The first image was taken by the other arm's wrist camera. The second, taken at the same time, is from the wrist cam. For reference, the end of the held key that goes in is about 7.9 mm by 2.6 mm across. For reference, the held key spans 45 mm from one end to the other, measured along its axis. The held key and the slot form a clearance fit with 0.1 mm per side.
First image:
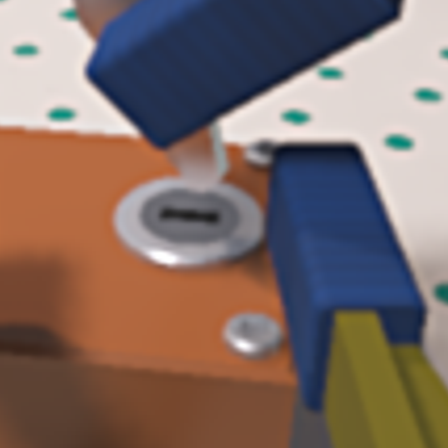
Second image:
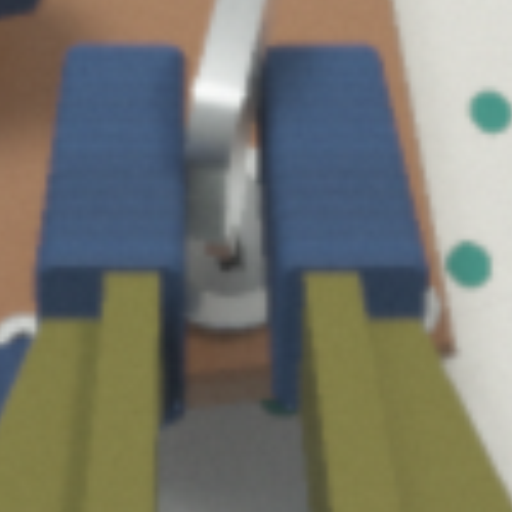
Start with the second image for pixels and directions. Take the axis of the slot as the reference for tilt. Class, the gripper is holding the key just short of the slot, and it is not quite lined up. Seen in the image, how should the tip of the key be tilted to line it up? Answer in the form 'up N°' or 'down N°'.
up 9°

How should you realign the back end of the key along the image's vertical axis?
Tilt it down

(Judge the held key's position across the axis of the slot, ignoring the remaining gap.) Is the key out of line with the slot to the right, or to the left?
left

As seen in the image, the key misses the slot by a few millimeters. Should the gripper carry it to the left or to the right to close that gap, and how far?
To the right, 1.5 mm

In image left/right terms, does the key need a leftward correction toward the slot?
No

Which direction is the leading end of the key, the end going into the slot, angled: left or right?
right

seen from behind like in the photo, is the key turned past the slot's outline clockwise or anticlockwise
clockwise

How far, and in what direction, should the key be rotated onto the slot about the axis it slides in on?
21 degrees counterclockwise

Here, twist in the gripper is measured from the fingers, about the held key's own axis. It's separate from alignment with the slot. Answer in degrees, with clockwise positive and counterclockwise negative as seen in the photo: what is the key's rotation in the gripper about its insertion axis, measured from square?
+12°

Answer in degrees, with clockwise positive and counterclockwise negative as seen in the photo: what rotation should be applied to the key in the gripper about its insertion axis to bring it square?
-12°

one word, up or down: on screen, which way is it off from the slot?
down

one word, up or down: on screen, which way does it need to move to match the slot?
up
